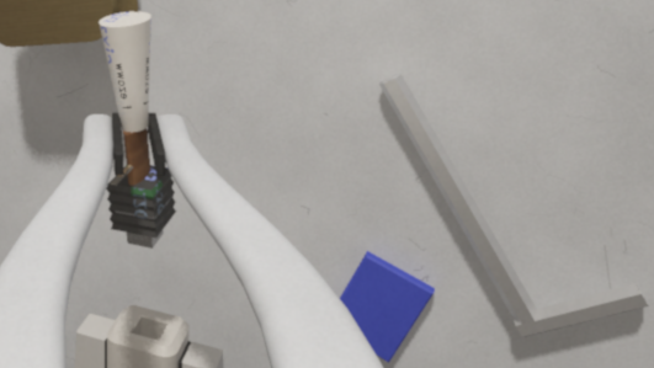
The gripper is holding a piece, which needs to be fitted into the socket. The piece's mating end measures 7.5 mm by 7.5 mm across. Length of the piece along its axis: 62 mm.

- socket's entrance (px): [149, 327]
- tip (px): [145, 239]
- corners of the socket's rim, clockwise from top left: [141, 315], [167, 322], [158, 339], [131, 332]
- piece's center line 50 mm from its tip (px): [129, 64]

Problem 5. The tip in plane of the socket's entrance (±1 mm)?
no
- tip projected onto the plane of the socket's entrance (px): [143, 327]
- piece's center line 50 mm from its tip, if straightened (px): [149, 60]

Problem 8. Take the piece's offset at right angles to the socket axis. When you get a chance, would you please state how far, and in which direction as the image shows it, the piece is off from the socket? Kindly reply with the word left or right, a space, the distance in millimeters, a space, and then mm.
left 1.7 mm

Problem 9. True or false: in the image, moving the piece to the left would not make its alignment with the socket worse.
False

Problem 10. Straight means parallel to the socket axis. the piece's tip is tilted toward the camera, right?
no

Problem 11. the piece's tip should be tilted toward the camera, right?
yes

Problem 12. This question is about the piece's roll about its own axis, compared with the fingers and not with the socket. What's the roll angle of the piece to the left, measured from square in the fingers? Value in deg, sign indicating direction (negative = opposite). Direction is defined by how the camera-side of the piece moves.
+27.8
